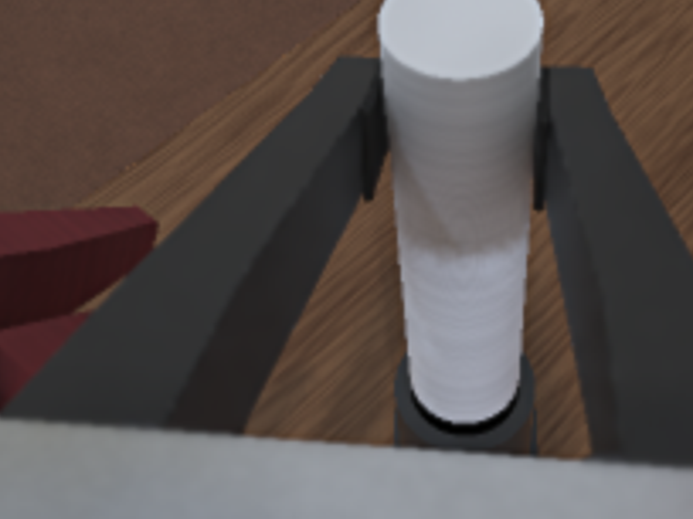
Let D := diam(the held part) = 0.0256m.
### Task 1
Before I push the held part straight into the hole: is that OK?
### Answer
Yes. It's lined up and straight, so push it straight in.

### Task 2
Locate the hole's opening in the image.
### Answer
[464, 385]

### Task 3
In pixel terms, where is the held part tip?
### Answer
[464, 372]

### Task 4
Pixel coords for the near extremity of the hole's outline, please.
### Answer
[465, 436]

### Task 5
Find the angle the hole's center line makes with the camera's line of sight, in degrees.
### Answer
28°

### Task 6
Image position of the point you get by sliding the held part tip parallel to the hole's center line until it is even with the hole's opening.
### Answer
[464, 385]
